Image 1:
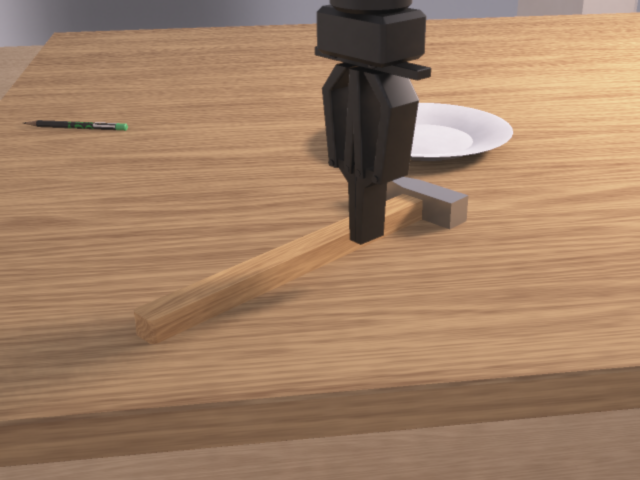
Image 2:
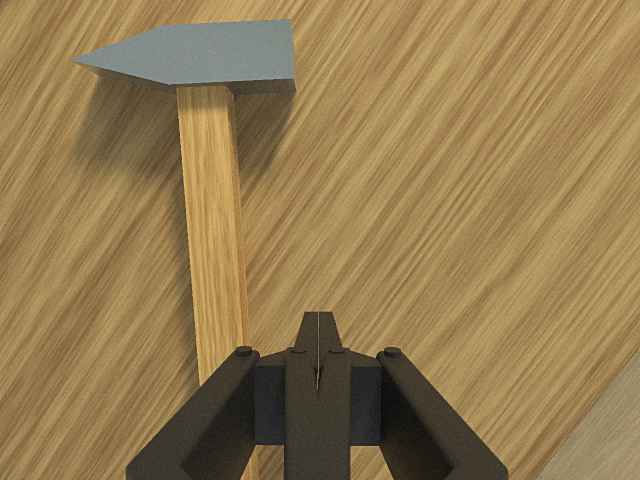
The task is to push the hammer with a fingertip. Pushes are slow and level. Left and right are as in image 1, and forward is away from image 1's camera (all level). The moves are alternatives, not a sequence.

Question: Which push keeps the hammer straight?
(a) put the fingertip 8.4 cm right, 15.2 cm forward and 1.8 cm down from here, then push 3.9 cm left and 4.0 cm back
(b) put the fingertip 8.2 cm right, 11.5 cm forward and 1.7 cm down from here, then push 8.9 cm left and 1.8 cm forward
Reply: (a)

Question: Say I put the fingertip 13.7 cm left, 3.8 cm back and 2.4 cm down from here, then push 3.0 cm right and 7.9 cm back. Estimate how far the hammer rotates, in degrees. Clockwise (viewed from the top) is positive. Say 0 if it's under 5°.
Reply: -14

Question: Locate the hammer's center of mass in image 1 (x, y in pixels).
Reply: [405, 209]

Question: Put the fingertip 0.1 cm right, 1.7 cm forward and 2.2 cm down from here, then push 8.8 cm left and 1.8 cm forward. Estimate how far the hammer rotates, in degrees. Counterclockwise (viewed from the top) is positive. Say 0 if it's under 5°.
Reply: -24

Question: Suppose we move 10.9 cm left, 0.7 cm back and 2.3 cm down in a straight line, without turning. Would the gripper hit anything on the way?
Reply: Yes

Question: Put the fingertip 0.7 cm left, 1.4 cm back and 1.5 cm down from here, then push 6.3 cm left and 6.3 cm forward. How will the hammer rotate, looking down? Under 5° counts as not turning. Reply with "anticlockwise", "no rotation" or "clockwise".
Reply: clockwise

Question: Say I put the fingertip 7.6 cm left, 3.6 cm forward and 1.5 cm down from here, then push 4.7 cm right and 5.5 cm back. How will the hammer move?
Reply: It slides, and turns counterclockwise by about 20° (seen from above).

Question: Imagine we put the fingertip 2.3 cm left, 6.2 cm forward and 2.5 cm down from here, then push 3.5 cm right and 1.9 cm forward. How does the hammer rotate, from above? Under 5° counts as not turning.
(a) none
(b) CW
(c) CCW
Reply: c

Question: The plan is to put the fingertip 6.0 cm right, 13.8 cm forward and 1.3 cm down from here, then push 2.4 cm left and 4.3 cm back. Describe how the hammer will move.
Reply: It slides along with almost no turn.

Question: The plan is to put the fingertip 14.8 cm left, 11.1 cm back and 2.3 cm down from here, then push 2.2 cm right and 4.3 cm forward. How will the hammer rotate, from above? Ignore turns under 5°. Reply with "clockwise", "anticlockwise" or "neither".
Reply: neither

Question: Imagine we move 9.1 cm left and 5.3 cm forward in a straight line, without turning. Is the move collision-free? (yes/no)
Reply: yes

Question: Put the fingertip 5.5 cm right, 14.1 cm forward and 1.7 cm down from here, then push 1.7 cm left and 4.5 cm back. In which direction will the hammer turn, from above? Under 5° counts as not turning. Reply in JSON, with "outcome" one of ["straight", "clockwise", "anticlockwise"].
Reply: {"outcome": "straight"}

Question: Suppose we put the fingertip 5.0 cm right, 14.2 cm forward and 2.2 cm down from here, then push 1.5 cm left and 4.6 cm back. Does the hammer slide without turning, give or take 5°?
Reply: Yes.

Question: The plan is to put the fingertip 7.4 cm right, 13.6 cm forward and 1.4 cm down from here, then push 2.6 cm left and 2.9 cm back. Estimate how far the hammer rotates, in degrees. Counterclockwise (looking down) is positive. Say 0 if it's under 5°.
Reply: 0
